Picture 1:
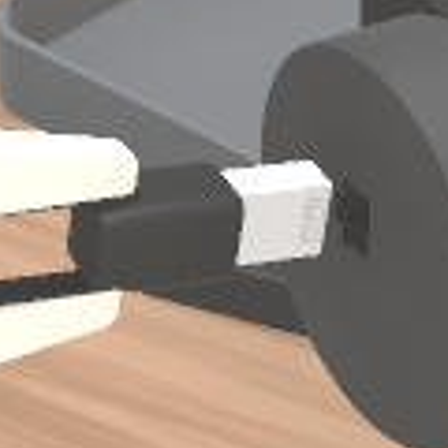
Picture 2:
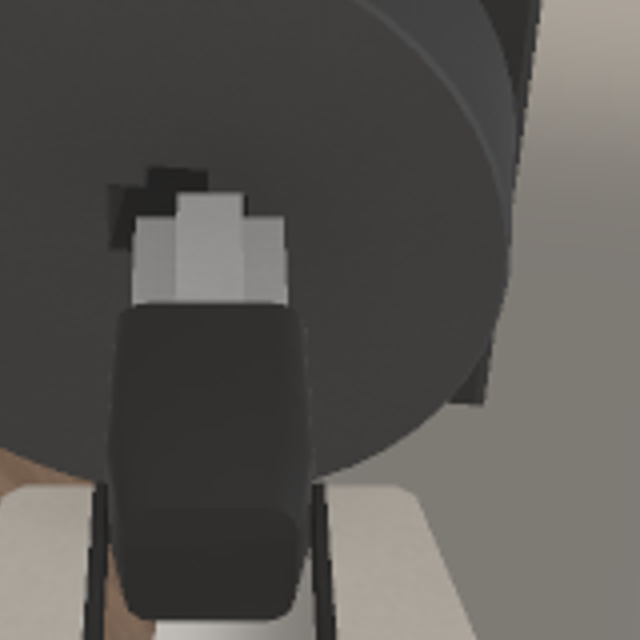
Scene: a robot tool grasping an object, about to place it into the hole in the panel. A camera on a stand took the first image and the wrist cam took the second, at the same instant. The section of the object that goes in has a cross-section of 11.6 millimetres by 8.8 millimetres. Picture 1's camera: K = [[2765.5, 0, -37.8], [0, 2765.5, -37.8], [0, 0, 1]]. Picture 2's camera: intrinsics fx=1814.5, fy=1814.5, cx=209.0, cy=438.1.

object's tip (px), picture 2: (209, 250)
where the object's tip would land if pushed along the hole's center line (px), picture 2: (218, 209)
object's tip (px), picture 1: (316, 207)

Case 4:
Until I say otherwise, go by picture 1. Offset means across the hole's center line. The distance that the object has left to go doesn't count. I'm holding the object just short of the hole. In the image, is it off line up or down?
up
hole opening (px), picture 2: (176, 223)
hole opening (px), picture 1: (355, 223)
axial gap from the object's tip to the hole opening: 5.4 mm
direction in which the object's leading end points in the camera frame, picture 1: [0.93, -0.08, 0.36]
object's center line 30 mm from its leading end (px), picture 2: (209, 505)
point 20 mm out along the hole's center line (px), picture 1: (232, 262)

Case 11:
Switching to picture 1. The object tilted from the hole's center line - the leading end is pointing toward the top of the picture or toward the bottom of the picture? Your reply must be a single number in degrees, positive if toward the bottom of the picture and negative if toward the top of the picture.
9
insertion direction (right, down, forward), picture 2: [0.14, -0.69, 0.71]
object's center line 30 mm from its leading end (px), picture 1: (123, 232)
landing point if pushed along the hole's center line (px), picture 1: (349, 196)
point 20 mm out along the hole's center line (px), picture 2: (135, 385)

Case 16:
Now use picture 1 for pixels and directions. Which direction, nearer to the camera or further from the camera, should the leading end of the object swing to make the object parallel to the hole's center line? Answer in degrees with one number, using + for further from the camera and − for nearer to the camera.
-2
